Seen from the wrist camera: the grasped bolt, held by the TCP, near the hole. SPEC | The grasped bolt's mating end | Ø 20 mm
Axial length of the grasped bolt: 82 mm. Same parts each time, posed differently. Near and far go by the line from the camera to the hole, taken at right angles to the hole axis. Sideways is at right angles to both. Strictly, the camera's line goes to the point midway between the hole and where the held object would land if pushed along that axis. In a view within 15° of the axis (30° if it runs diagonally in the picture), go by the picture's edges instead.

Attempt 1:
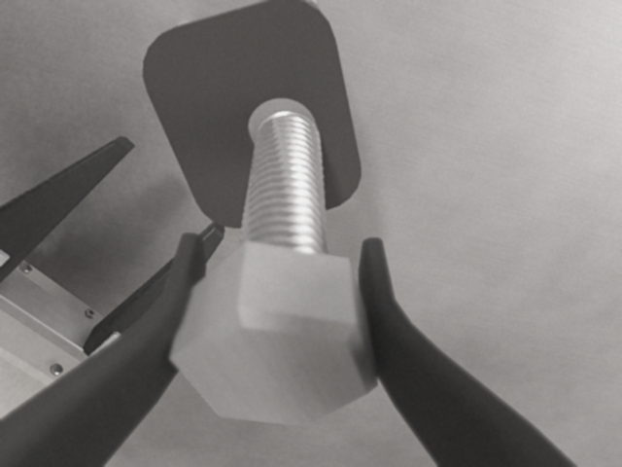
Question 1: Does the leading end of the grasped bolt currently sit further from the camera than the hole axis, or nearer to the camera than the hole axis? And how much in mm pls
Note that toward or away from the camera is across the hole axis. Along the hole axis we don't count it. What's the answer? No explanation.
further, 1.3 mm

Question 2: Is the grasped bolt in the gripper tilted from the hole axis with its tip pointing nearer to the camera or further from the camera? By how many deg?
nearer, 7°

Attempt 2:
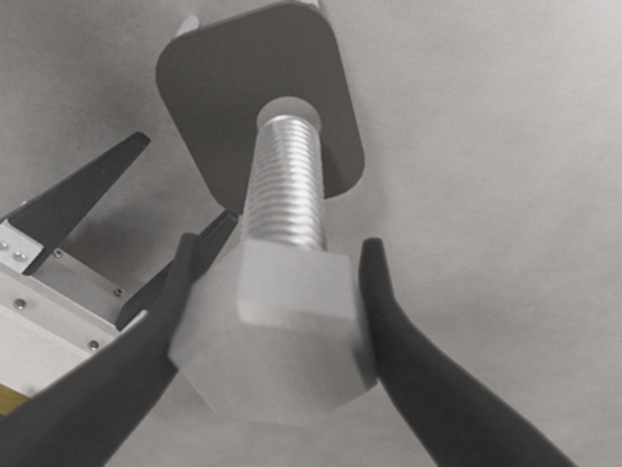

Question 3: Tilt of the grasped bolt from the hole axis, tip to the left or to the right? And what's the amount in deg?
0°

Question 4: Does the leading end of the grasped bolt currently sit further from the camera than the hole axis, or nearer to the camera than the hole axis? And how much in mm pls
0.0 mm

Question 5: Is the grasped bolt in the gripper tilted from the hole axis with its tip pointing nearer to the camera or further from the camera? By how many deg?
0°

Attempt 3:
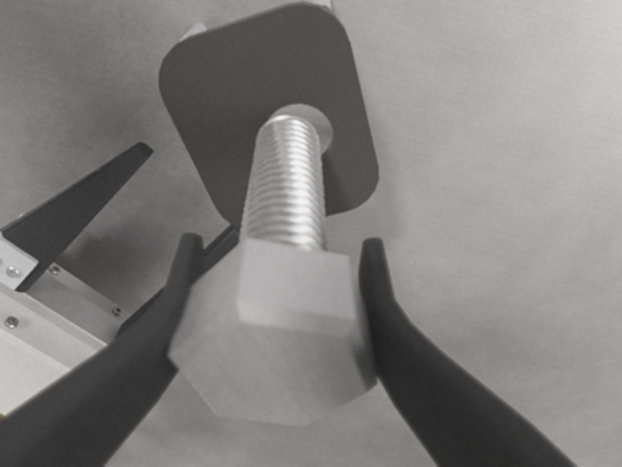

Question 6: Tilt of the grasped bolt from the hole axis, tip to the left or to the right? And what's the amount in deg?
left, 1°

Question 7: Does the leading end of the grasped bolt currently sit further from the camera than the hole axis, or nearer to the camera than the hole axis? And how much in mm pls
further, 1.8 mm

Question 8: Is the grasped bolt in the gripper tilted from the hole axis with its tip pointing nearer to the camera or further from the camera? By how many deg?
nearer, 3°

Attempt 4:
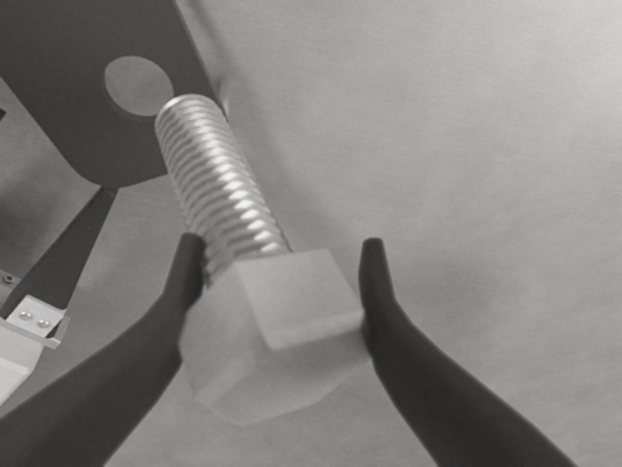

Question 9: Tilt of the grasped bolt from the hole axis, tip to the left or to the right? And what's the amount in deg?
left, 19°

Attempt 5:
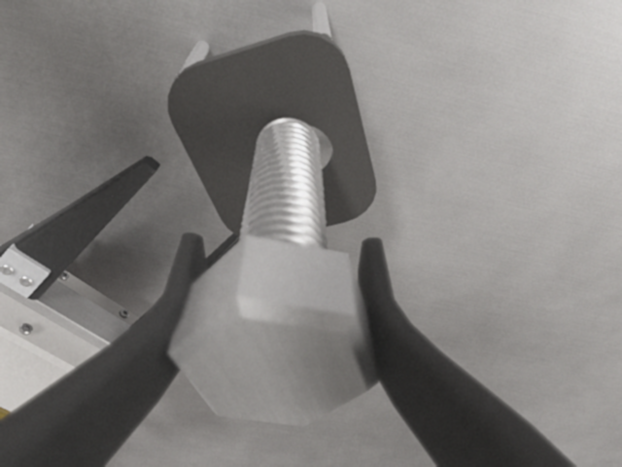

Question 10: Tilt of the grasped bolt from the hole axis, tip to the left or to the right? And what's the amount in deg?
0°

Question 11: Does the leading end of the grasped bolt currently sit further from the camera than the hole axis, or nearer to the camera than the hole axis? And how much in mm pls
nearer, 5.2 mm

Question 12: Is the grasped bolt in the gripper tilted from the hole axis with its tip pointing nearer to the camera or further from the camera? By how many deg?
0°

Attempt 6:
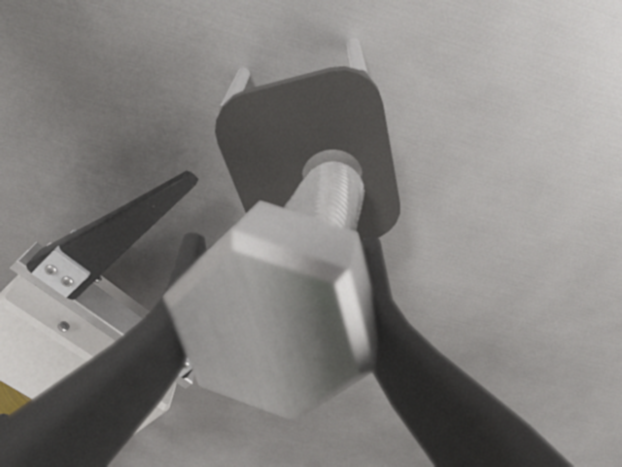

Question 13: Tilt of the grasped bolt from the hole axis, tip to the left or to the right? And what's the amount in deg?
right, 8°

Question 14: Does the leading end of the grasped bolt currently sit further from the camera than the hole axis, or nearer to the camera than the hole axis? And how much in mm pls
nearer, 3.1 mm

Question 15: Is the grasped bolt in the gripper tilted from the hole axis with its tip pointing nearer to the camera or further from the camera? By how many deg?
further, 15°

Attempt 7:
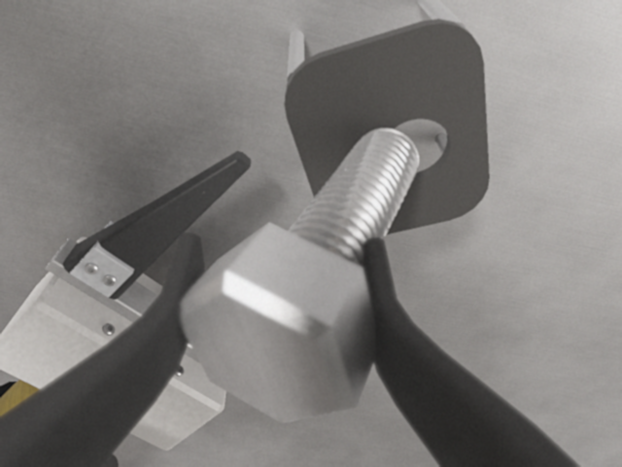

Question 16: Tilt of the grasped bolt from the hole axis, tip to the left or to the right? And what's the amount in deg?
right, 21°

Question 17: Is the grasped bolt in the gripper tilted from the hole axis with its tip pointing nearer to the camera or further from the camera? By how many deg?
further, 13°

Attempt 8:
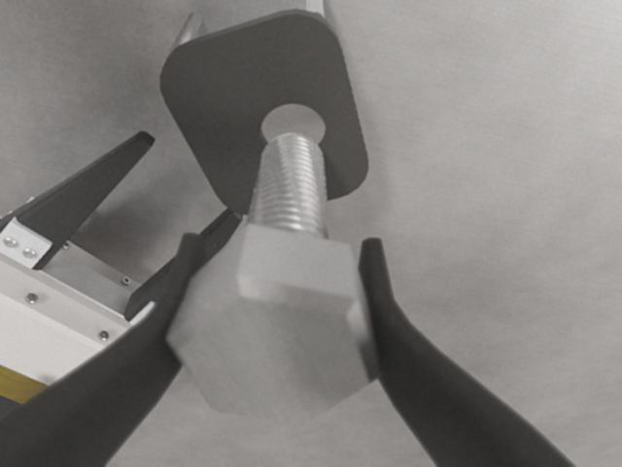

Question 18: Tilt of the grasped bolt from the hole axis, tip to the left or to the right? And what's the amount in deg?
right, 1°

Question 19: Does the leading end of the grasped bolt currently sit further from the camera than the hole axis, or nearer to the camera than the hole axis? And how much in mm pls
further, 3.5 mm

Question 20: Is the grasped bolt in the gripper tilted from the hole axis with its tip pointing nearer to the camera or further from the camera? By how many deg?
further, 11°
